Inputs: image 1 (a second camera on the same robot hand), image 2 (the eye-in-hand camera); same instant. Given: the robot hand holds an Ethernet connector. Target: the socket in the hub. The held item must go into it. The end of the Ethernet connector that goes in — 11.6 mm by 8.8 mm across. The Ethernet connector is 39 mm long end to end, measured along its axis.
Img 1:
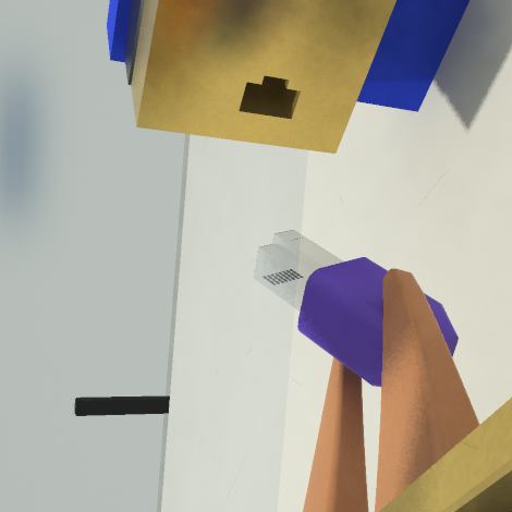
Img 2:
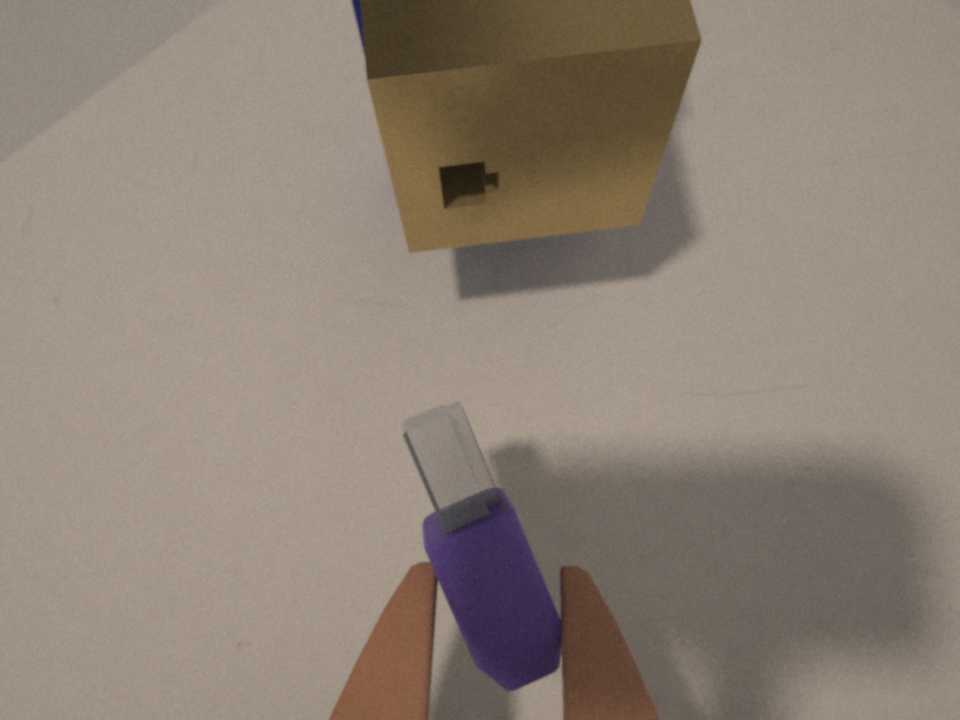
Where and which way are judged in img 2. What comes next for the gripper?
Swing the Ethernet connector's back end 16° left and 26° toward the camera, pivoting on its tip. Move the Ethernet connector 10.0 mm right and 3.3 mm away from the camera. Then push it straight in.
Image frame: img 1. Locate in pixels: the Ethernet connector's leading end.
(278, 256)
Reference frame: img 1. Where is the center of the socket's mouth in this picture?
(269, 101)
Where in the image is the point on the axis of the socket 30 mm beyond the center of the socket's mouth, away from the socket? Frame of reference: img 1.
(299, 187)
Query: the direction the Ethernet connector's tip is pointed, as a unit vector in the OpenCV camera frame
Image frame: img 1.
[-0.70, -0.47, 0.54]
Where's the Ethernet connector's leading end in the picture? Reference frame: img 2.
(423, 417)
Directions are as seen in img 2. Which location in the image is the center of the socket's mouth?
(463, 186)
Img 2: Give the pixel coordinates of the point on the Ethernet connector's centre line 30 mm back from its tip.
(503, 607)
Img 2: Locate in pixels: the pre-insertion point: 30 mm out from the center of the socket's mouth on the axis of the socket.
(486, 357)
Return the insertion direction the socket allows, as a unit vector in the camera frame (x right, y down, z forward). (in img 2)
[-0.12, -0.93, 0.35]
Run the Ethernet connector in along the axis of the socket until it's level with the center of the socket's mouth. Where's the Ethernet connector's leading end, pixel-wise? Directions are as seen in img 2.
(400, 181)
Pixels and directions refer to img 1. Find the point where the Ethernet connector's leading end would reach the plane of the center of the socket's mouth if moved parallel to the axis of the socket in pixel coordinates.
(243, 136)
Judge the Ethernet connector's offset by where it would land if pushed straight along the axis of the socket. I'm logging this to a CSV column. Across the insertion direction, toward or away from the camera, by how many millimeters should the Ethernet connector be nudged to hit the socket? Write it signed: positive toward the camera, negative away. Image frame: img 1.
6.9
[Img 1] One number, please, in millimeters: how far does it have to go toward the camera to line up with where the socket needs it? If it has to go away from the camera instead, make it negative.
+6.9 mm
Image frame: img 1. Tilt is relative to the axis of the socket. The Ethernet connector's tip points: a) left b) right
a
